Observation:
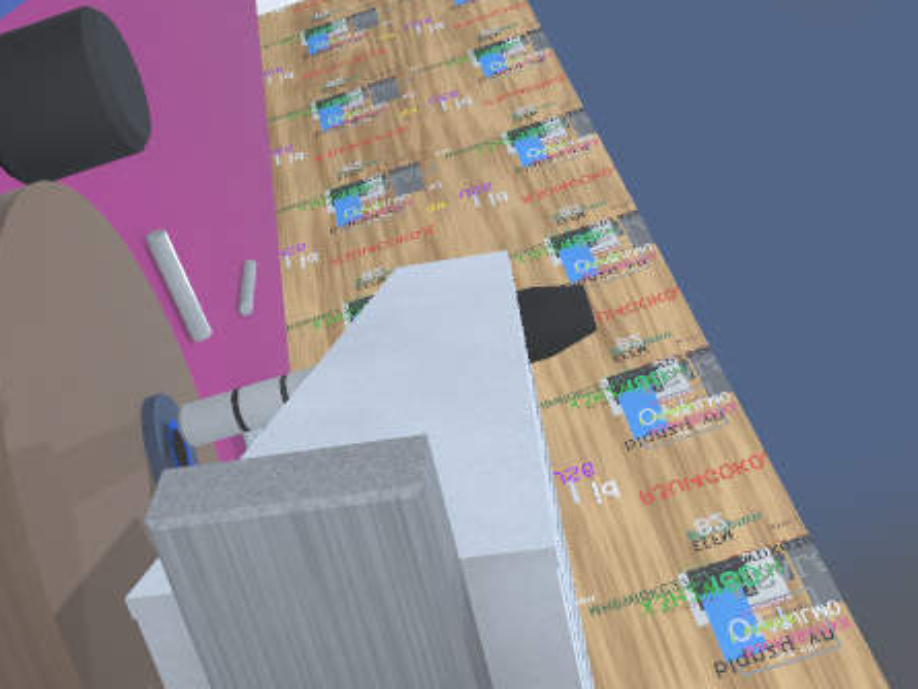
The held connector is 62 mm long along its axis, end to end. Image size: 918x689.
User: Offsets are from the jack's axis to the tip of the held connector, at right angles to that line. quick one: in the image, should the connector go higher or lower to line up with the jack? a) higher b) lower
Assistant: b
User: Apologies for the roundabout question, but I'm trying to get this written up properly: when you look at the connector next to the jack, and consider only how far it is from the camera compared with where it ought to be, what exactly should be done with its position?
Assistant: Move it farther from the camera
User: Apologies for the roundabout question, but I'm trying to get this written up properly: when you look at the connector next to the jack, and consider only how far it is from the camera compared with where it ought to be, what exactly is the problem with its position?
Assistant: It's too close to the camera
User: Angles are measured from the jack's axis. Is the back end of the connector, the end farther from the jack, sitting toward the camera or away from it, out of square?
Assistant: Toward the camera
